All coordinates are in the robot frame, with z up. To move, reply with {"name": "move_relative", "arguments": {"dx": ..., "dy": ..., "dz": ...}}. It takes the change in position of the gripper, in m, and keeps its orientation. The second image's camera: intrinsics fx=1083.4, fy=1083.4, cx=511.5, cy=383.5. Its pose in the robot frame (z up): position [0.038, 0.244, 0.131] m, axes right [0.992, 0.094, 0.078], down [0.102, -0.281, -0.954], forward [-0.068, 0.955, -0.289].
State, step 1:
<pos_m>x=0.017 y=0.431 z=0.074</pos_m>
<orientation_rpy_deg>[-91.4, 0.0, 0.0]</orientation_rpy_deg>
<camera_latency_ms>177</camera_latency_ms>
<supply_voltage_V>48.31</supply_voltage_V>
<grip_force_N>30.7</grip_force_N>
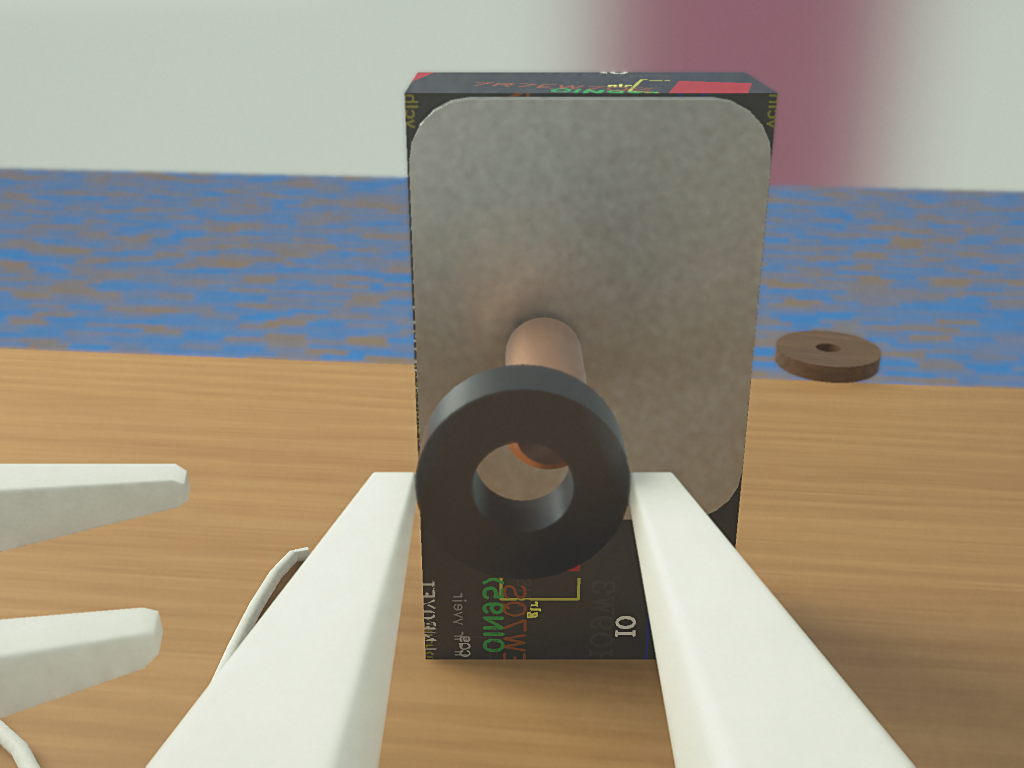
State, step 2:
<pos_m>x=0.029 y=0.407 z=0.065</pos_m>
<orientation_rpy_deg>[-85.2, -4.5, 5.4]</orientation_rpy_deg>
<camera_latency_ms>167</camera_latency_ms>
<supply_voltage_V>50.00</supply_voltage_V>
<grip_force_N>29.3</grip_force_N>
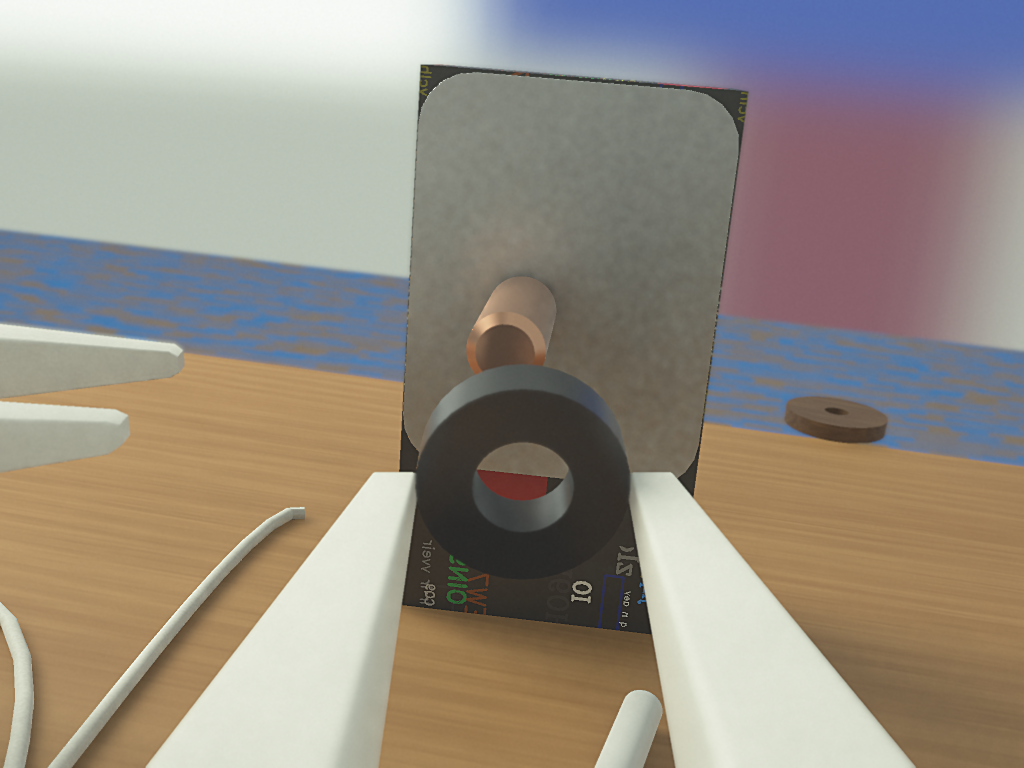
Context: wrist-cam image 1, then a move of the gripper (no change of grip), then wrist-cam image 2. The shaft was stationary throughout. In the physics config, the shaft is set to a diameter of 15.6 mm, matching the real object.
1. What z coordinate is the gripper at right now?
0.065 m
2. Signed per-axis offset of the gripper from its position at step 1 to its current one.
x=0.012 y=-0.024 z=-0.009
